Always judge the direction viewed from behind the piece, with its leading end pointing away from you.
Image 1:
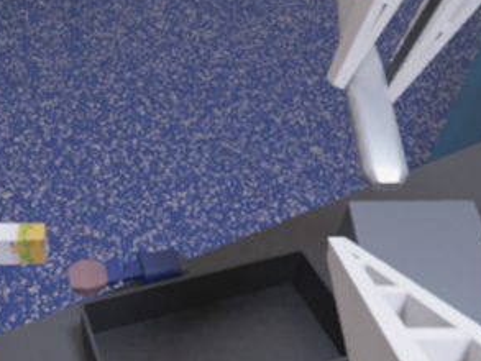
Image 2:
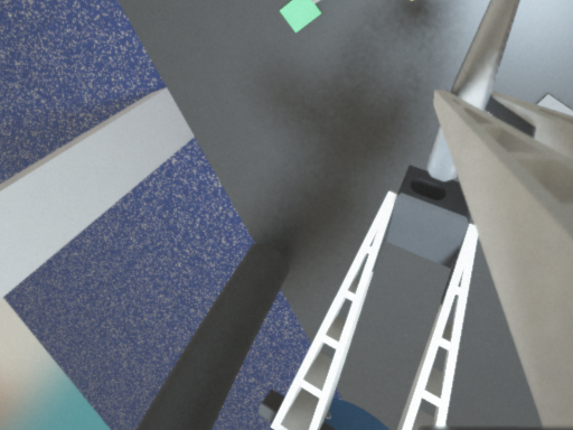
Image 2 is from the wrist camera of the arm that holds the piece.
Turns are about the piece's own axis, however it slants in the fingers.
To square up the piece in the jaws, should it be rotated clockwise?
no
